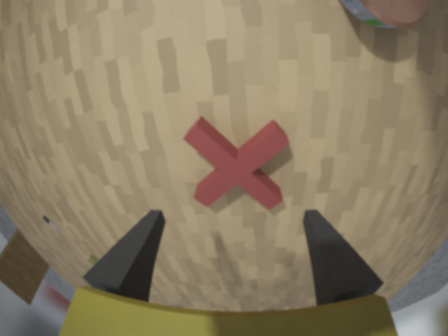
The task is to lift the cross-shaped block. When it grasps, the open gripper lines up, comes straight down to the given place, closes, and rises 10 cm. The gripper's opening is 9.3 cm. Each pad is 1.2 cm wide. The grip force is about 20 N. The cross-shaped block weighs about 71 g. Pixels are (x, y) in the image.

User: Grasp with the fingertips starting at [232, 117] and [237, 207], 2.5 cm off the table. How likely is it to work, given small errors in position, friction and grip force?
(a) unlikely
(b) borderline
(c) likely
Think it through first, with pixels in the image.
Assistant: Way in: clear.
Between the pads: nothing. They close 0.2 cm short of it.
Answer: a
